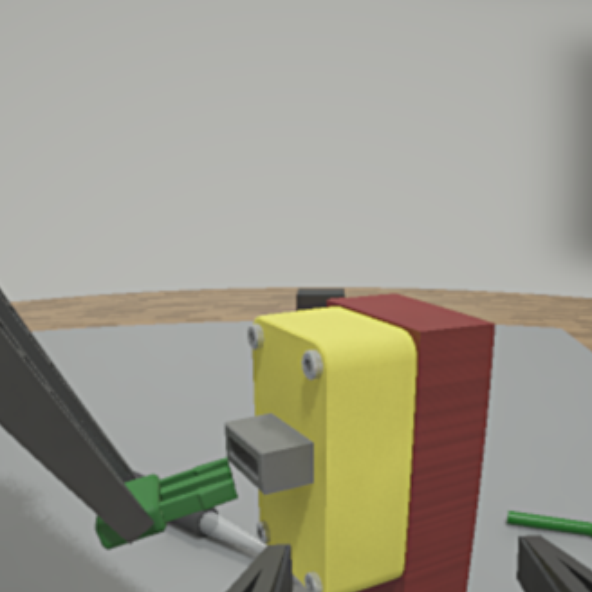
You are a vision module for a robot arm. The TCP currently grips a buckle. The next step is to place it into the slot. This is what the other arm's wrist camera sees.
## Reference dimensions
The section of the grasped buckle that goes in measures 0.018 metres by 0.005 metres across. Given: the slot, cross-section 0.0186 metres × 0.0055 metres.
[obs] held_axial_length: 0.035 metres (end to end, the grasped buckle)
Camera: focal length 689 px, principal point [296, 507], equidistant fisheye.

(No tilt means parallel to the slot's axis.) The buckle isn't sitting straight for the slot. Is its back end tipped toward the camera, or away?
Away
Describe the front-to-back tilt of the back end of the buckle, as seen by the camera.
Leaning away from the camera
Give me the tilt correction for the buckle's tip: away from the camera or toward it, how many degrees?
Away from the camera, 21°
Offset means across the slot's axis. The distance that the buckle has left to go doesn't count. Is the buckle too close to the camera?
No.
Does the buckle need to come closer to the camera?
Yes.
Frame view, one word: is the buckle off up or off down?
down
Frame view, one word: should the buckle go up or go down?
up
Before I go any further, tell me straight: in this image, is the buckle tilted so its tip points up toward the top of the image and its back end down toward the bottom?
Yes
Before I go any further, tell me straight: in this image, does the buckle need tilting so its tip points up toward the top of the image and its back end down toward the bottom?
No
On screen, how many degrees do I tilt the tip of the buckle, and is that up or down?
5°, down
